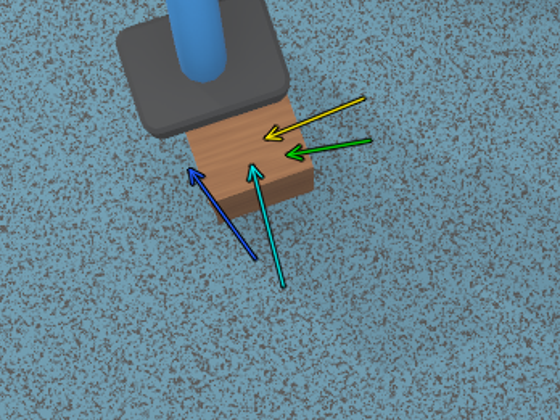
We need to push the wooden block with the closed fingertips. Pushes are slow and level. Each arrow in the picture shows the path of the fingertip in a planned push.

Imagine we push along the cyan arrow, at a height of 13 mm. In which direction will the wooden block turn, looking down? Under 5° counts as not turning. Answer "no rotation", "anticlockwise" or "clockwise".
no rotation
